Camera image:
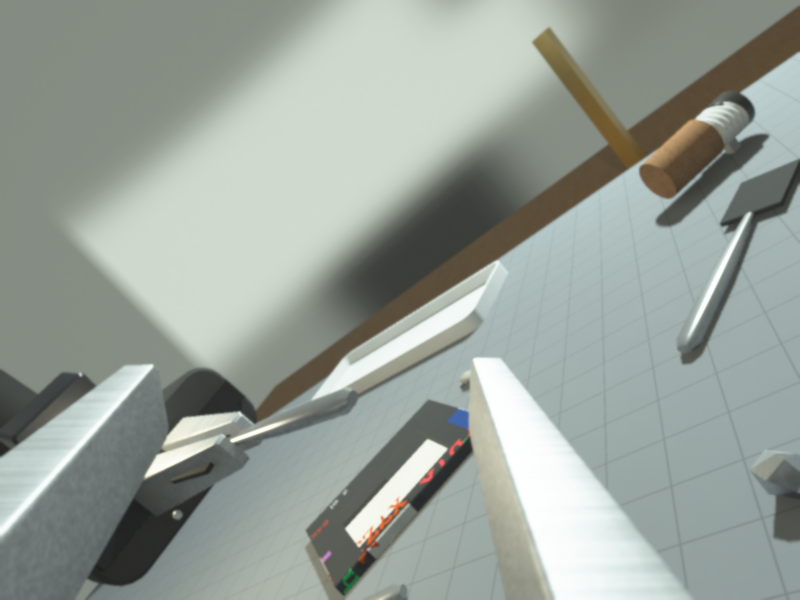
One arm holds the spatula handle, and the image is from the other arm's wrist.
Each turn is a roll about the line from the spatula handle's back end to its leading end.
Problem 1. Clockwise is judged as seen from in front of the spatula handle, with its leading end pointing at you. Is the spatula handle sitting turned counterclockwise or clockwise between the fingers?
counterclockwise
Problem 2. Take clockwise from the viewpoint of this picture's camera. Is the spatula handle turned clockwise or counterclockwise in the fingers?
counterclockwise
